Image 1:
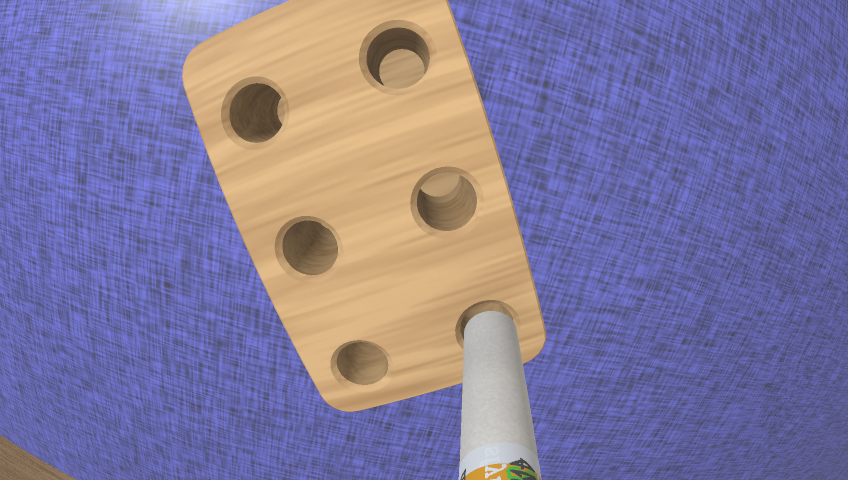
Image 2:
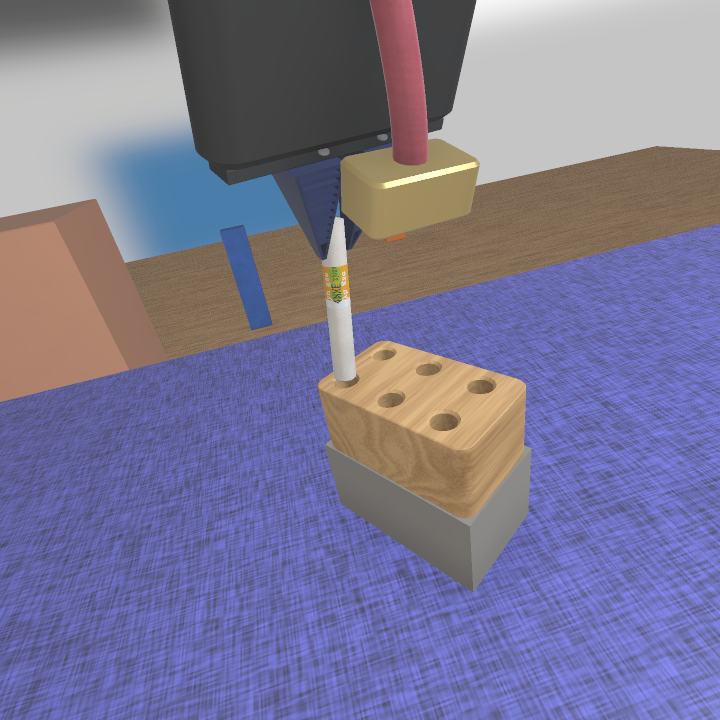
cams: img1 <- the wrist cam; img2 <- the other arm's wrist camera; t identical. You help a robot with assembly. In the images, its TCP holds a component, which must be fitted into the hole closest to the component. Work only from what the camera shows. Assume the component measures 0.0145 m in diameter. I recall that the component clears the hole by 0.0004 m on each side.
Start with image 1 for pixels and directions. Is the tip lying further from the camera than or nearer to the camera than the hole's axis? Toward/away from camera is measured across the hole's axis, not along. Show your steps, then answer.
Image 1: tip at (490, 332), hole at (488, 329)
Image 2: tip at (345, 377), hole at (345, 380)
Let g be the gap along the axis, d the offset away from image 1's camera, and s the offset to the right in image 1
s ≈ 0.3 mm
In image 1 it looks 0.8 mm out along the axis: 0.51 g + 0.86 d = 0.8
In image 2 it looks 2.0 mm out along the axis: 0.84 g + 0.42 d - 0.34 s = 2.0
Solving: g = 2.9 mm, d = -0.8 mm
Answer: nearer

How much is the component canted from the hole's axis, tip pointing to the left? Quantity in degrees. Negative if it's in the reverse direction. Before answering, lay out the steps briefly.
Tip at (490, 332)
30 mm back along its center line: (495, 402)
If it were straight, that would be at (512, 399)
The difference has a component of 16.9 px to the left
At about 4.63 px/mm, that's 16.9 / 4.63 = 3.7 mm
Its rear end leans asin(3.7 / 30) = 7° that way, so its tip points to the right
Answer: -7
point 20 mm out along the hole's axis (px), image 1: (501, 369)
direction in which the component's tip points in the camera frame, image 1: [0.09, -0.33, 0.94]
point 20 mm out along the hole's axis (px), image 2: (339, 354)
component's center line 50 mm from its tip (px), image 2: (338, 303)
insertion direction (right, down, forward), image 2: [0.16, 0.85, 0.51]
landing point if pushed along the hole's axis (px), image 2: (346, 380)
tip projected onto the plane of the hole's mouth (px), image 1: (488, 327)

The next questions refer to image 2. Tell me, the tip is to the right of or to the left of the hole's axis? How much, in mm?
right, 0.3 mm

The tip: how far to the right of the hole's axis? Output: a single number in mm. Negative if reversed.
0.3
